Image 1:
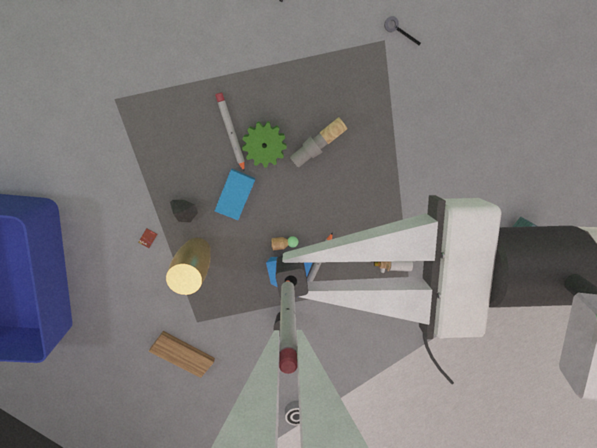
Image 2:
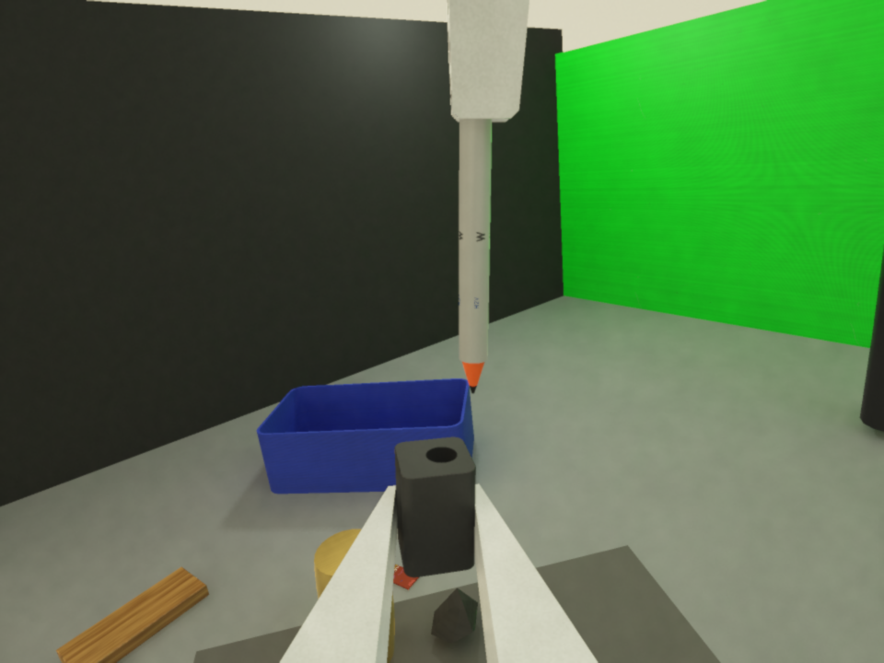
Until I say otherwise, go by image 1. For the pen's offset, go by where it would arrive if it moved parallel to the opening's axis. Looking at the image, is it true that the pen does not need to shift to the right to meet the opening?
No
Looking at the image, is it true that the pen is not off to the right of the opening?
Yes
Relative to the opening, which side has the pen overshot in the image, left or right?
Left
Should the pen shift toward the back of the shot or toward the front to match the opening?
Toward the back
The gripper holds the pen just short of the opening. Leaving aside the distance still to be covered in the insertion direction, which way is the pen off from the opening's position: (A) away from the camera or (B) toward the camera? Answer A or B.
B
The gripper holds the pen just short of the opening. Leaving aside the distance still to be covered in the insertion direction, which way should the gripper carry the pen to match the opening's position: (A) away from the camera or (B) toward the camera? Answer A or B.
A
